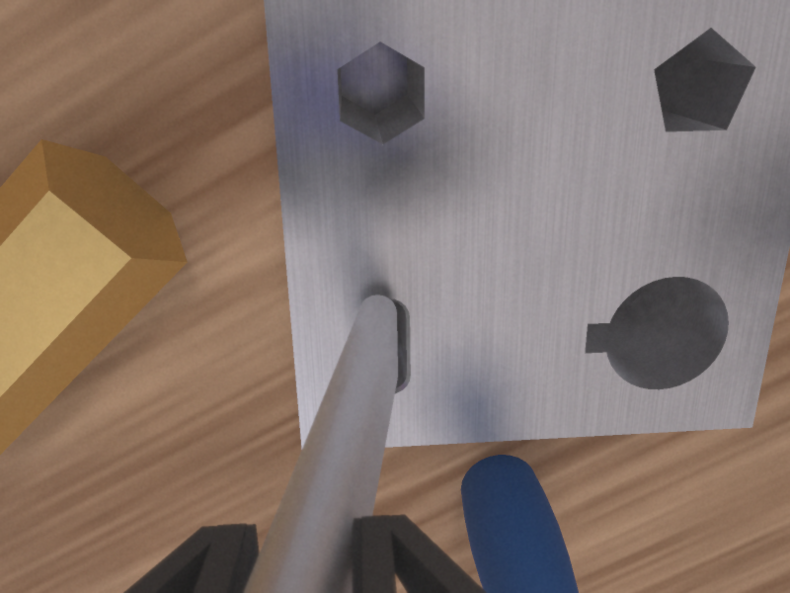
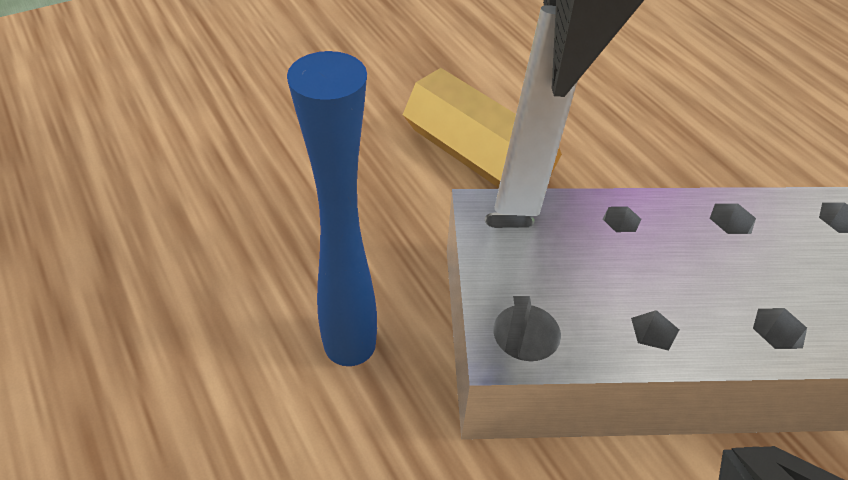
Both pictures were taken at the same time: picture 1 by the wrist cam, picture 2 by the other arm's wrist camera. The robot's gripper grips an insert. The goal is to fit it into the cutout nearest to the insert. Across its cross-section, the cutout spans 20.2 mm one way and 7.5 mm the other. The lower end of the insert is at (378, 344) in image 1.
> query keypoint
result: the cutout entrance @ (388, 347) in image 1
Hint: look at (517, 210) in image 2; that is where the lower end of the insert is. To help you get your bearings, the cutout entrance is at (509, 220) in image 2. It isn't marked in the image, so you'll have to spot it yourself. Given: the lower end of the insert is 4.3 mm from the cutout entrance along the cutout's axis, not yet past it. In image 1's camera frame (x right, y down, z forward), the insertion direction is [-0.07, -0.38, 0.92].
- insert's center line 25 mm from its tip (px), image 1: (363, 400)
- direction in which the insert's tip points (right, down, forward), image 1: [0.07, -0.29, 0.95]
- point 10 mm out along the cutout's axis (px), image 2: (512, 204)
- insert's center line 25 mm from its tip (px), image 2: (529, 162)
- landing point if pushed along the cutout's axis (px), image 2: (515, 216)
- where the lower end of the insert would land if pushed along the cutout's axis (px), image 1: (378, 334)

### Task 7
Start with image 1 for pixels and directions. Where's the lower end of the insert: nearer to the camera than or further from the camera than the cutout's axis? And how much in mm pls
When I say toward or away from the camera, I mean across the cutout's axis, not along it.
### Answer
3.2 mm nearer

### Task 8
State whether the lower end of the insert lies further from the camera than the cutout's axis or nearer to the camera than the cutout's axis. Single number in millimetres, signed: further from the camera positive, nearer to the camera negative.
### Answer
-3.2

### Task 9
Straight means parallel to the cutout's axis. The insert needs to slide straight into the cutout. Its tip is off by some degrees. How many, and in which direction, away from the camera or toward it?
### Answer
6 degrees, away from the camera.

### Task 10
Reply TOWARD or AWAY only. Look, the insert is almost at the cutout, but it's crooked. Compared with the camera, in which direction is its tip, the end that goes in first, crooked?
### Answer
AWAY

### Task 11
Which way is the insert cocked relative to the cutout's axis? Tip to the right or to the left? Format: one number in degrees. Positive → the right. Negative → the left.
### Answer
8

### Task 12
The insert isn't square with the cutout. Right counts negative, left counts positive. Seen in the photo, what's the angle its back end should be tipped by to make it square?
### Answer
-8°

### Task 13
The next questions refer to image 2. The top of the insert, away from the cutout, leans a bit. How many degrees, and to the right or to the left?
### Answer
3° to the right
